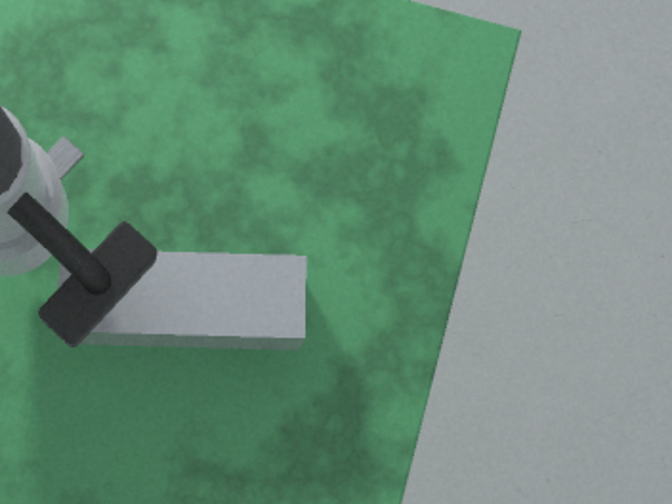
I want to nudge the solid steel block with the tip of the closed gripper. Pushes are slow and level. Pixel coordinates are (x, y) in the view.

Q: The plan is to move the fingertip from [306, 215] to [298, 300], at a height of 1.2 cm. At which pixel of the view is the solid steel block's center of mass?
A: [182, 300]

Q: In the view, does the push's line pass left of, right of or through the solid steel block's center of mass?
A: Right of it

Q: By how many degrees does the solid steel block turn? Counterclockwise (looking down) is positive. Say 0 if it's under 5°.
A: -25
